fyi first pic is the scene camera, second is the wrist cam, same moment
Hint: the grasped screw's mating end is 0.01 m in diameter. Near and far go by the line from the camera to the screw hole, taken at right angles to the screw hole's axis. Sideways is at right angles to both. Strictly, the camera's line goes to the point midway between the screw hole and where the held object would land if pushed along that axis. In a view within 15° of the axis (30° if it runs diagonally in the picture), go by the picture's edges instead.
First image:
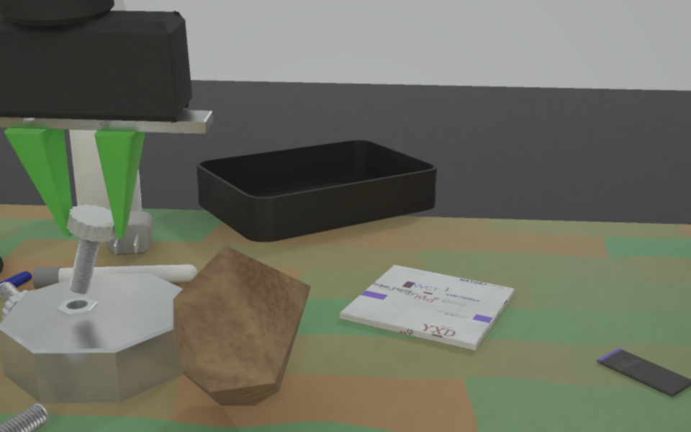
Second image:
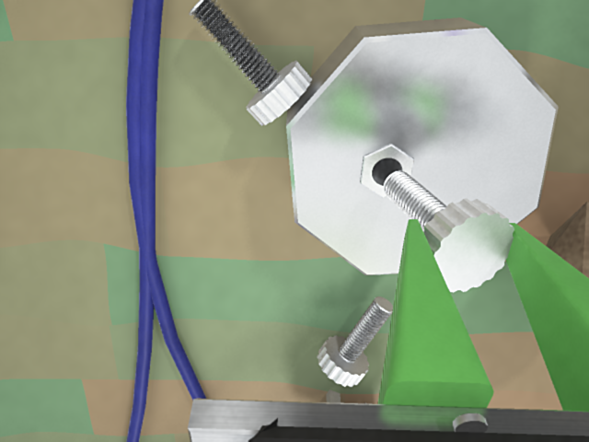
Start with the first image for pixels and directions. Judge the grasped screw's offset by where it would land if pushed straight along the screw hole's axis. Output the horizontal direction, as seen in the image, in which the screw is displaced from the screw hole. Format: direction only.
right
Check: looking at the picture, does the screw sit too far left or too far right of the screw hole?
Too far right
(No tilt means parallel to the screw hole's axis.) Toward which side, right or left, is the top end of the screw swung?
right
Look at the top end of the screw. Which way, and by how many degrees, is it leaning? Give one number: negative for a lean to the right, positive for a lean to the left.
-15.6°
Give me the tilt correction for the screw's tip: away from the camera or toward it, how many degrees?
Toward the camera, 8.1°
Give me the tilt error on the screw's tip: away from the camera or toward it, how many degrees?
Away from the camera, 8.1°
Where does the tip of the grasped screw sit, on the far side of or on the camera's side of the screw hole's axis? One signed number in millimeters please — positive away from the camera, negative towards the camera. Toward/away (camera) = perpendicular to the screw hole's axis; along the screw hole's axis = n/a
-1.3
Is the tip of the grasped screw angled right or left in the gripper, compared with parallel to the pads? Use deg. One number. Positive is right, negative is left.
-17.5
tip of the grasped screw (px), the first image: (78, 290)
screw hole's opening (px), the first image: (77, 304)
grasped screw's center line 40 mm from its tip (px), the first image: (94, 219)
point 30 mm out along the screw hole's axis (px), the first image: (71, 249)
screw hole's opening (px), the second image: (387, 172)
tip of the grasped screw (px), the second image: (396, 184)
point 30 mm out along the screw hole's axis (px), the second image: (404, 214)
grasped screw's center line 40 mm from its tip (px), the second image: (469, 249)
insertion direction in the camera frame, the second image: [0.01, -0.49, 0.87]
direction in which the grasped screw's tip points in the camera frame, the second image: [-0.29, -0.49, 0.82]
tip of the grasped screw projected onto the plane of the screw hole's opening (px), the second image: (392, 174)
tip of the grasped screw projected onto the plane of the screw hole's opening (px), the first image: (80, 305)
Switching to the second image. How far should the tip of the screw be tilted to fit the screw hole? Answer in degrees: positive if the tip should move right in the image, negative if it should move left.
+15.1°
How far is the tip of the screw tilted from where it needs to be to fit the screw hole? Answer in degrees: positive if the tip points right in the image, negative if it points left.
-15.1°
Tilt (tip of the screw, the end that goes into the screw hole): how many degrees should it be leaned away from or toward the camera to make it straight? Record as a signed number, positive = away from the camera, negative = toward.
9.0°
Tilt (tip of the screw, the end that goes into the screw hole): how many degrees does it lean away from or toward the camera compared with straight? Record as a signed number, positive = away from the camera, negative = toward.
-9.0°
